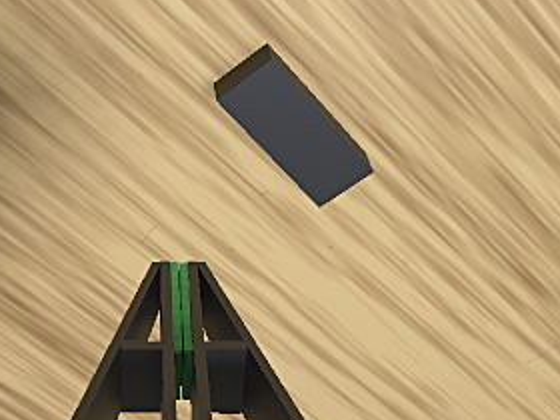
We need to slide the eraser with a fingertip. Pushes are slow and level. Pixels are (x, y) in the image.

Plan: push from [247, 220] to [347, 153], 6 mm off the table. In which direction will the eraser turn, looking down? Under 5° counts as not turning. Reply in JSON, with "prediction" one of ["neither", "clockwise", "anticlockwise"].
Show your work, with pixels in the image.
In the image, it goes mostly right.
The center of mass is at [294, 127].
The push's line passes below the center of mass.
Pushing right, below the center of mass, turns it counterclockwise.
Answer: {"prediction": "anticlockwise"}
